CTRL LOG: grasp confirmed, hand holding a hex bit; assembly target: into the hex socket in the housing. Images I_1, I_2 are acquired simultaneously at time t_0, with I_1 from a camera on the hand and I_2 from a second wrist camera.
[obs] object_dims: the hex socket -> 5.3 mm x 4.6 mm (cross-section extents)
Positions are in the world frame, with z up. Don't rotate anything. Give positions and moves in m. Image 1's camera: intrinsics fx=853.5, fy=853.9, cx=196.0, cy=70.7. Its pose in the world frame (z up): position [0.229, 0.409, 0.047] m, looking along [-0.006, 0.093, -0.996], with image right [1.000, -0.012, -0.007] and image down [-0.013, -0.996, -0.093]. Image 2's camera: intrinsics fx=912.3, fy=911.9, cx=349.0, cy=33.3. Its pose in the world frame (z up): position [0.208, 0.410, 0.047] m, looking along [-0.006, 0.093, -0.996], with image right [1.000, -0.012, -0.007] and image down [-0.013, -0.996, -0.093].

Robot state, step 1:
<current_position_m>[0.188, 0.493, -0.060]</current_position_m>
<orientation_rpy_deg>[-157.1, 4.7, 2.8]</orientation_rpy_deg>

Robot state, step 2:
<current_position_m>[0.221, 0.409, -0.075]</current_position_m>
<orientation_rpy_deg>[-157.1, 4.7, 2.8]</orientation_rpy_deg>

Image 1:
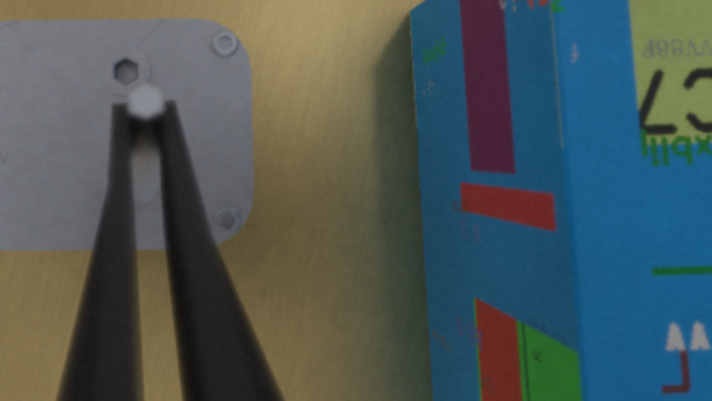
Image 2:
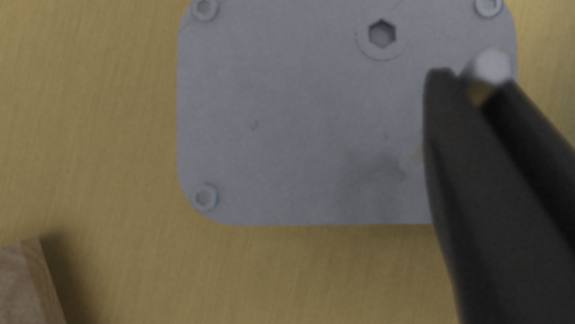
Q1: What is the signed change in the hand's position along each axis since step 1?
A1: [0.033, -0.084, -0.015]
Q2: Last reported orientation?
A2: [-157.1, 4.7, 2.8]
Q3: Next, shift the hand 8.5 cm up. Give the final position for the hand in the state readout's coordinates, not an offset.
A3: [0.221, 0.409, 0.010]
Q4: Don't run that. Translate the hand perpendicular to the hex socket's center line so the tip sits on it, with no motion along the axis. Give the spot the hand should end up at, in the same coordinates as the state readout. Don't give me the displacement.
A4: [0.217, 0.433, -0.075]
